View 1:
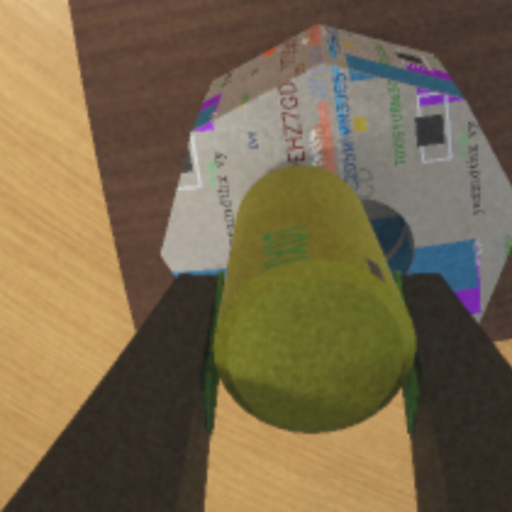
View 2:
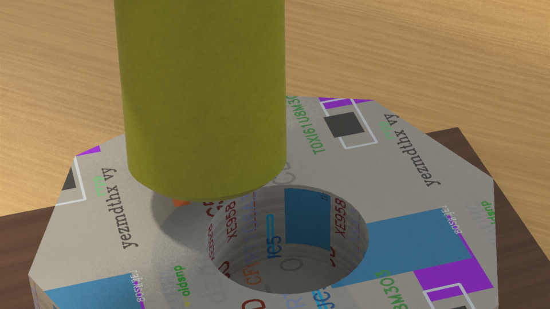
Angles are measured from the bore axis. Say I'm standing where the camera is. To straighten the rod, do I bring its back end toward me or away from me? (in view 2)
Toward

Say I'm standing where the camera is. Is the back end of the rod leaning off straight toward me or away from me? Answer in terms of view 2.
Away

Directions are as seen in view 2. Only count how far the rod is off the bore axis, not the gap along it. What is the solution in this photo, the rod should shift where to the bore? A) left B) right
B

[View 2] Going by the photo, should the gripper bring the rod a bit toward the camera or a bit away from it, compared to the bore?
A bit toward the camera, 10 mm.

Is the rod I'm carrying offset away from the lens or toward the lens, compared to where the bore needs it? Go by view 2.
It's offset away from the lens.

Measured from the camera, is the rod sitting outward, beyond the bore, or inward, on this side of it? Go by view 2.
Outward
